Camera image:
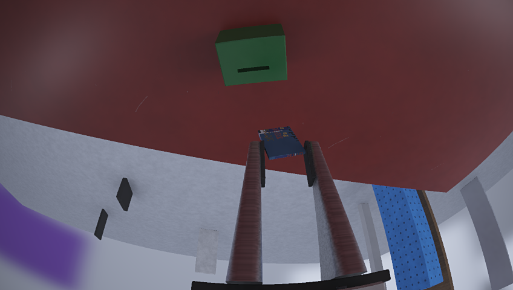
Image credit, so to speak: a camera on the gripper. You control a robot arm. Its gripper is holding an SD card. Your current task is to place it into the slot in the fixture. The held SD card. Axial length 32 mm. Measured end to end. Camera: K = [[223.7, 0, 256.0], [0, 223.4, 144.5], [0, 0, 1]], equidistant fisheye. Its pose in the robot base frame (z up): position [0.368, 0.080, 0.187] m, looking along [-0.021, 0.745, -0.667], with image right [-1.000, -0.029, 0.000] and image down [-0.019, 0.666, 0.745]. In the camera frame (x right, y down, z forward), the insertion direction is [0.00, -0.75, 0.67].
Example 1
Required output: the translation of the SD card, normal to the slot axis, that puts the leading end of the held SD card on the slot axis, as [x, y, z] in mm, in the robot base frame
[15.8, -27.2, 0.0]

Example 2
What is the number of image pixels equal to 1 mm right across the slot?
1.3

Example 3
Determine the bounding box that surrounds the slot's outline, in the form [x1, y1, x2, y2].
[237, 65, 269, 72]

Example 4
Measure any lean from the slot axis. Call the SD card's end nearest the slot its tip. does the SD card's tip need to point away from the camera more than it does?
no

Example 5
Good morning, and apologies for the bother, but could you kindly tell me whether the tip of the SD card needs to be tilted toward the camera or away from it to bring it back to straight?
Toward

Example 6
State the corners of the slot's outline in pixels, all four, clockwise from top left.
[237, 69], [269, 65], [269, 69], [237, 72]

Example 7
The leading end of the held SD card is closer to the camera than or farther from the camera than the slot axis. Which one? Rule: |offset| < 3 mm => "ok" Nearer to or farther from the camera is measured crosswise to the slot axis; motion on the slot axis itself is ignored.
Farther

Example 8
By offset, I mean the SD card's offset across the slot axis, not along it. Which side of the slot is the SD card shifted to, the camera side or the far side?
The far side, 28 mm.

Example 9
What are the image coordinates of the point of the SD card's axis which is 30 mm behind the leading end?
[286, 153]

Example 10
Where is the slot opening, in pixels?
[253, 69]

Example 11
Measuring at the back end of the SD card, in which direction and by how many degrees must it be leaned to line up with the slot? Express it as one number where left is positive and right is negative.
+13°

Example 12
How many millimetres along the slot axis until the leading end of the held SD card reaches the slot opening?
40 mm

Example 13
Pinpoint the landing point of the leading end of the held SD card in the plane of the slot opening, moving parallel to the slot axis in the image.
[271, 97]

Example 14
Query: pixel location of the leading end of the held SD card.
[273, 129]

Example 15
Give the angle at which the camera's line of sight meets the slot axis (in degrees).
29 degrees

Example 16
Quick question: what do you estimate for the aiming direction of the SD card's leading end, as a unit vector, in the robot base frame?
[0.21, 0.22, -0.95]

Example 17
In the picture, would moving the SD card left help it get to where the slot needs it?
Yes

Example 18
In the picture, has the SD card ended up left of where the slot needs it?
No

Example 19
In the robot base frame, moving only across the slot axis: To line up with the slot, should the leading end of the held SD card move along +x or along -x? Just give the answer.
+x

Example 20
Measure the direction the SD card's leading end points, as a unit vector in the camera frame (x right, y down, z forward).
[-0.22, -0.57, 0.80]

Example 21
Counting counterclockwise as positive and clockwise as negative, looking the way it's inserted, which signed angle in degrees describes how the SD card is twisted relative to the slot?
-7°

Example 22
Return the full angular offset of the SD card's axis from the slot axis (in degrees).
18 degrees
